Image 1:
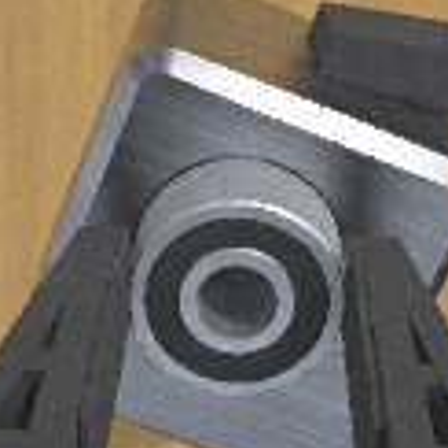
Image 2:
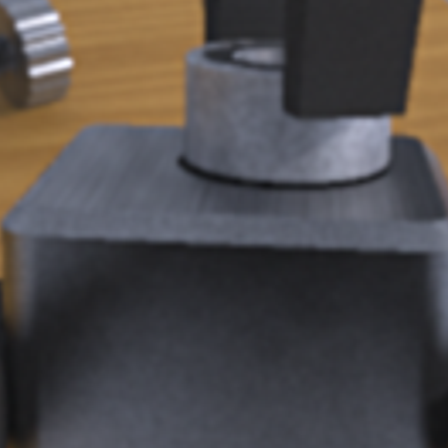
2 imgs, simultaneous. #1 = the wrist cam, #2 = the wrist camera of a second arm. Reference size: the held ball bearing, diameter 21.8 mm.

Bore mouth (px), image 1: (238, 253)
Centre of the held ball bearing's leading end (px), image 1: (238, 254)
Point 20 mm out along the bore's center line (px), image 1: (234, 350)
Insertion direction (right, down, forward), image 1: [0.02, -0.41, 0.91]
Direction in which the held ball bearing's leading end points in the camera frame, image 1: [0.02, -0.40, 0.92]
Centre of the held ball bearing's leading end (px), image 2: (285, 155)
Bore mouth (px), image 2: (282, 162)
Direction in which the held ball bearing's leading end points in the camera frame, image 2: [-0.03, 0.96, 0.29]
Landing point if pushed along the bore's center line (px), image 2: (285, 162)
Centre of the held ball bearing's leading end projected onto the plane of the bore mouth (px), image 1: (238, 251)
